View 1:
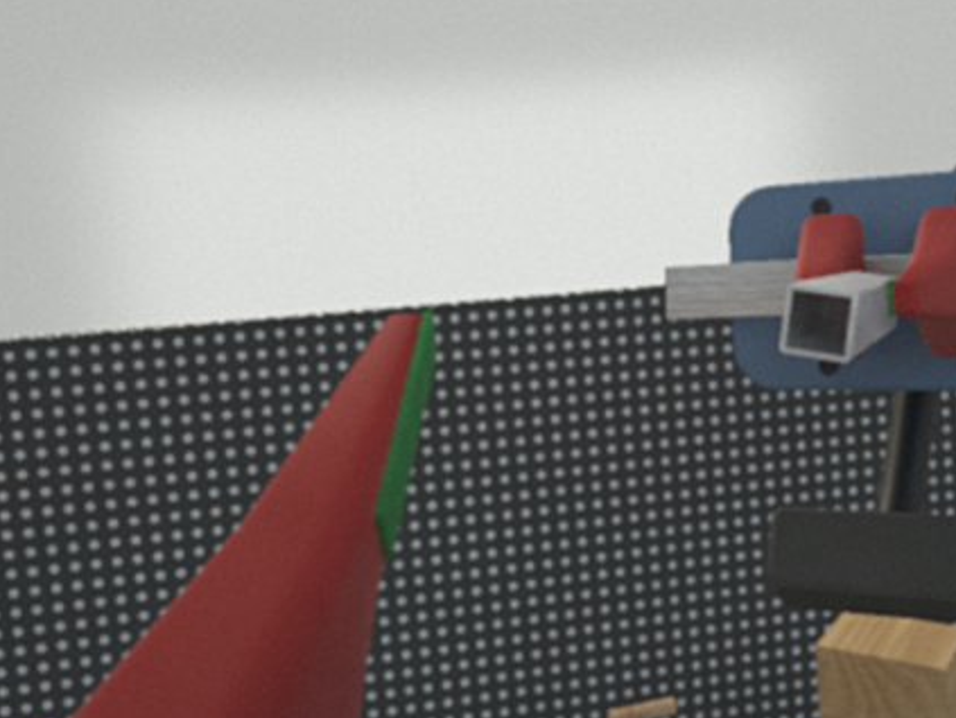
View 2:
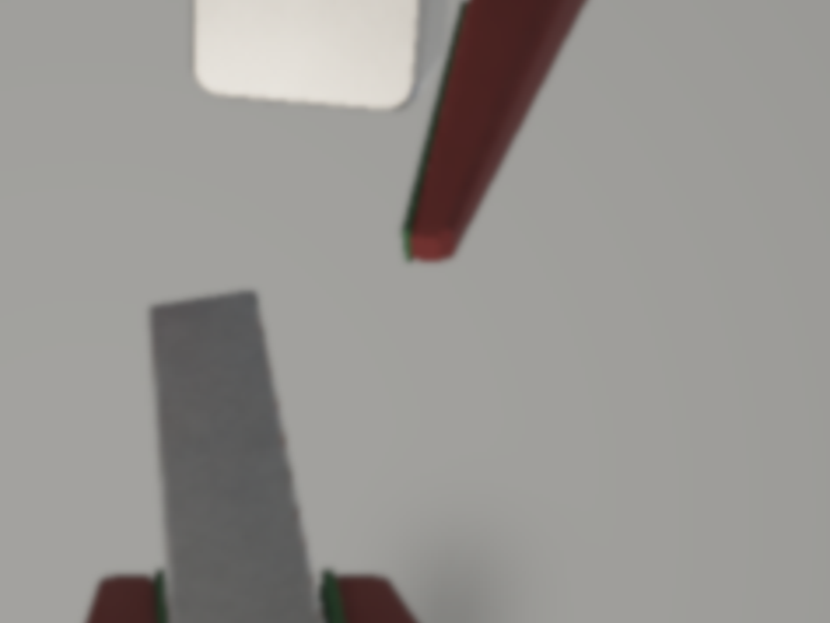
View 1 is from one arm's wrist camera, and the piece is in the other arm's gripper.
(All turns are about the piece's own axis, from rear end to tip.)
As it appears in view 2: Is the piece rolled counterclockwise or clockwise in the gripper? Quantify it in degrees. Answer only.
Counterclockwise, 10 degrees
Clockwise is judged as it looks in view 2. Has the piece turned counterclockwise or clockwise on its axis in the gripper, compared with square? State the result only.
Counterclockwise
